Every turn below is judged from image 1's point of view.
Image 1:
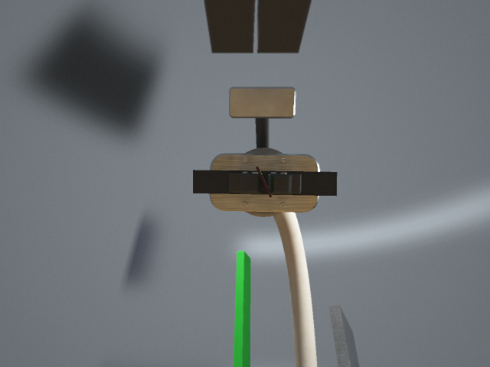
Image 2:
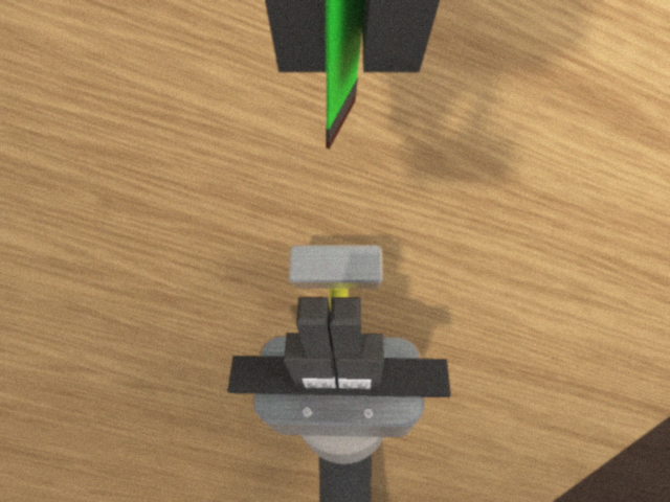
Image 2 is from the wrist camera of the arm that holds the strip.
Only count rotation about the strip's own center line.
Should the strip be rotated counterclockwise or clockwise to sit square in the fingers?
clockwise
